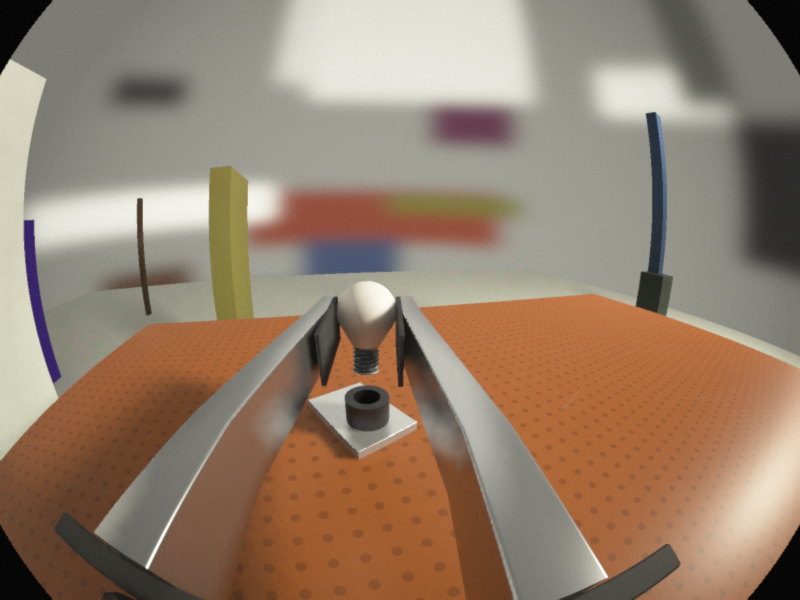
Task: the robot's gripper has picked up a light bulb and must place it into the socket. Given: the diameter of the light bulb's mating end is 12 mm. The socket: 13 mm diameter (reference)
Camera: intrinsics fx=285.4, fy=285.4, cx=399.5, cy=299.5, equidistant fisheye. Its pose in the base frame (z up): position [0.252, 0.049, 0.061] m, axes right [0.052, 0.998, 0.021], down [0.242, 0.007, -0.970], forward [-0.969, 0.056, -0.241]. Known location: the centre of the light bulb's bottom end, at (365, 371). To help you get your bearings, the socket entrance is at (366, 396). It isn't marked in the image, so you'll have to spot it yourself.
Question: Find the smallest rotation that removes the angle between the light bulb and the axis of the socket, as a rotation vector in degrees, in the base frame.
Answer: [1, 11, 0]
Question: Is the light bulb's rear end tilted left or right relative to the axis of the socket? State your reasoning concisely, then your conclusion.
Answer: Bottom at (365, 371)
30 mm back along its center line: (366, 305)
If it were straight, that would be at (364, 307)
The difference has a component of 2.2 px right
At about 2.34 px/mm, that's 2.2 / 2.34 = 0.9 mm
Its rear end leans asin(0.9 / 30) = 2° that way, so its bottom points left
Answer: Right
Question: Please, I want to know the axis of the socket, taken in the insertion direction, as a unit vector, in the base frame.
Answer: [0.00, 0.00, -1.00]
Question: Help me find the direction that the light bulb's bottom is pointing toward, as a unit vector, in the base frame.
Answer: [0.19, -0.02, -0.98]
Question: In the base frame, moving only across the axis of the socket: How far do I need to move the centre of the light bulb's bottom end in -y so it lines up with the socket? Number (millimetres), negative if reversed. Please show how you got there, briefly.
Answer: Move right ≈ 0.0 mm, along [-0.07, 1.00, 0.00]
Move away from the camera ≈ -0.2 mm, along [-1.00, -0.07, 0.00]
y: 0.0 × 1.0 + -0.2 × -0.07 = 0.0 mm
Answer: 0.0
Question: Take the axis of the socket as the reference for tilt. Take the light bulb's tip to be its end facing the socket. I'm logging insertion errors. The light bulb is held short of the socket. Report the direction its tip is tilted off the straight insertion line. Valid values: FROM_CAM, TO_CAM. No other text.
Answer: TO_CAM
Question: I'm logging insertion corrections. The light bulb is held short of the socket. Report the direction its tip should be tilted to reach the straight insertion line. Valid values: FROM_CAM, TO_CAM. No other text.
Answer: FROM_CAM
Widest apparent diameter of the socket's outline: 27 px
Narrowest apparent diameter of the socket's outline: 15 px
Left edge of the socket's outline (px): (353, 396)
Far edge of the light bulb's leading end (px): (365, 367)
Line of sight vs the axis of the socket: 57°
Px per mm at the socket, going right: 2.1
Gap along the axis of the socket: 13.6 mm
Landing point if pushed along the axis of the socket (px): (366, 396)
